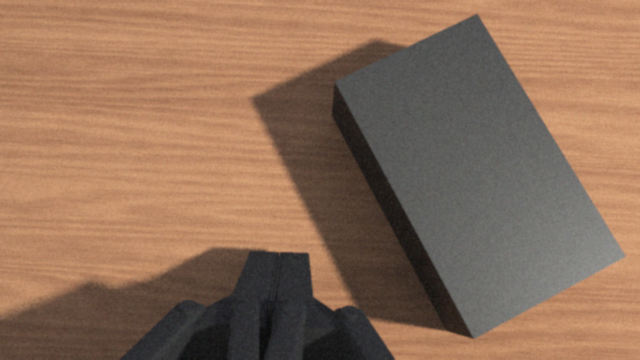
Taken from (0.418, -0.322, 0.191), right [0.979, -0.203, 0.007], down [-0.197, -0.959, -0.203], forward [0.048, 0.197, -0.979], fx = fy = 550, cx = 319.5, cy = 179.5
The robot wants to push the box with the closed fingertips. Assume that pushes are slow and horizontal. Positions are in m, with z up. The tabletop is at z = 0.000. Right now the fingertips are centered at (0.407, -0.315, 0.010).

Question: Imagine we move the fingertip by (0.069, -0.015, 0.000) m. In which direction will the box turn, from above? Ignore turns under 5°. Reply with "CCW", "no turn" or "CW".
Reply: CCW
